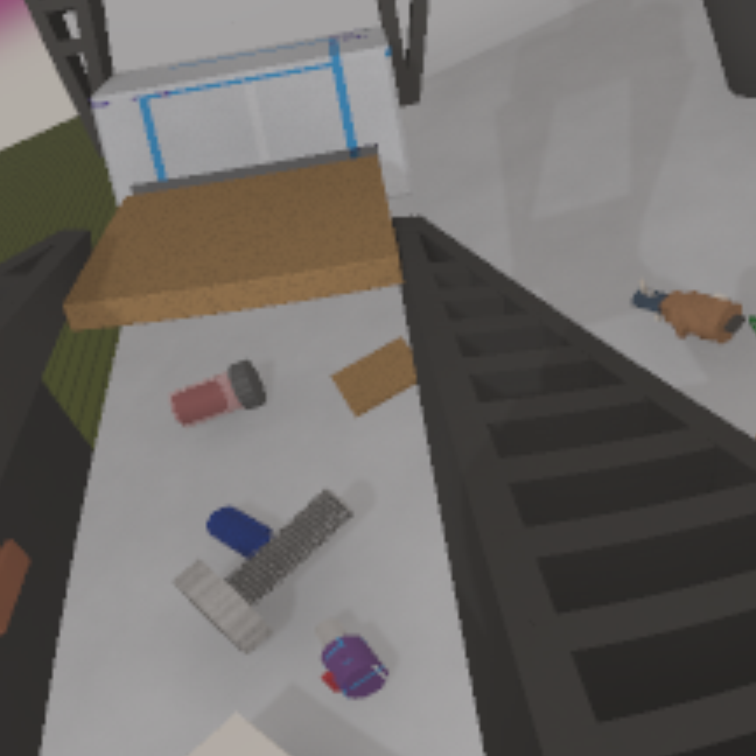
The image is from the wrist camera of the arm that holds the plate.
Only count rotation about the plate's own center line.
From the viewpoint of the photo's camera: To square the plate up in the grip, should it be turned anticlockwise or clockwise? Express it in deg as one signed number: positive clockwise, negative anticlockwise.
+7
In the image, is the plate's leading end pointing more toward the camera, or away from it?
away
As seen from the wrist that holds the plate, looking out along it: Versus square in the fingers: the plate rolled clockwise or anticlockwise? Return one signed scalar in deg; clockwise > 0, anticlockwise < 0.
-7
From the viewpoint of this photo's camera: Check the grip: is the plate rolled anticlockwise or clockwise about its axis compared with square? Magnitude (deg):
anticlockwise, 7 degrees
